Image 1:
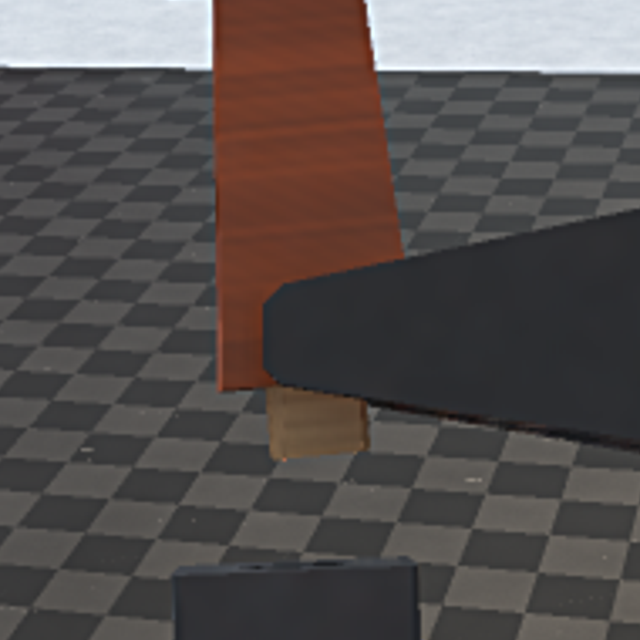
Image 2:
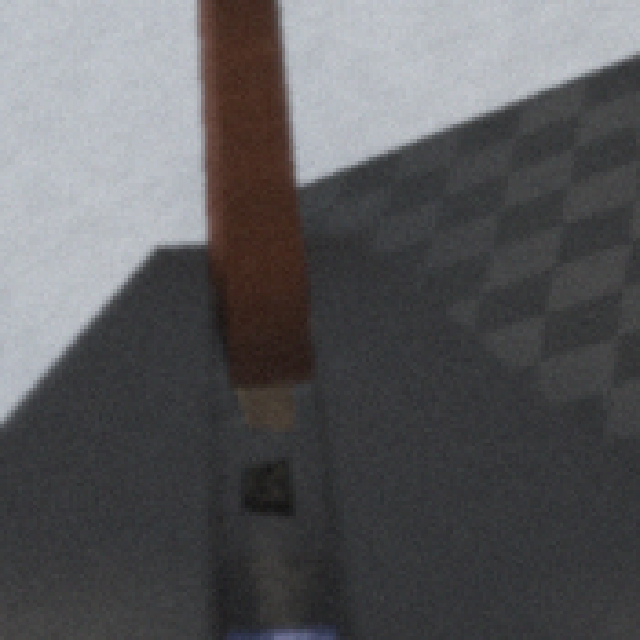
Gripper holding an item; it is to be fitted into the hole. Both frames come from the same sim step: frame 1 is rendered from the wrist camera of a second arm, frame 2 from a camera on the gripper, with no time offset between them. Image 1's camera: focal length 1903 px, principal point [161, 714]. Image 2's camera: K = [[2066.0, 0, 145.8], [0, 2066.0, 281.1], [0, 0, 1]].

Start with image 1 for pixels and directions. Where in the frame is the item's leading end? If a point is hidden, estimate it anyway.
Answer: [323, 455]
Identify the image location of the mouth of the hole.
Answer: [294, 565]
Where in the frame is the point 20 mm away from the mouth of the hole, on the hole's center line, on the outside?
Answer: [284, 296]
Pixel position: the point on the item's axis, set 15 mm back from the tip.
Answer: [307, 252]
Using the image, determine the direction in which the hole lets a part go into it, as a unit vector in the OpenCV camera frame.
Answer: [0.05, 0.99, 0.13]
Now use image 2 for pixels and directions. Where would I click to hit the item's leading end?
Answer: [265, 408]
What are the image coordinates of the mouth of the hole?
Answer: [267, 486]
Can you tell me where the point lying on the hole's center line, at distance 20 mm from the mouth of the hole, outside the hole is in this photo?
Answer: [250, 244]
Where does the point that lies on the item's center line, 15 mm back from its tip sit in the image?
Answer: [251, 213]
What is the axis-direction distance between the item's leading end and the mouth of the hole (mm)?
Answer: 8
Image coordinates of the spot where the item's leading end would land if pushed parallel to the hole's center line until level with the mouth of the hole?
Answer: [271, 504]
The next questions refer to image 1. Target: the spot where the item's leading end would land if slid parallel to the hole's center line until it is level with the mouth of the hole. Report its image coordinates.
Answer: [327, 564]
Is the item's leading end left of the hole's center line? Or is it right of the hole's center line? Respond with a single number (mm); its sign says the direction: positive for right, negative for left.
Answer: 2
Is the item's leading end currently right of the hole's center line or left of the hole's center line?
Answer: Right
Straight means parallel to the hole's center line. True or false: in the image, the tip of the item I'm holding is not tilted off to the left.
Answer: True
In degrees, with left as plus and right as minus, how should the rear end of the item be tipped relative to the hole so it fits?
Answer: -3°
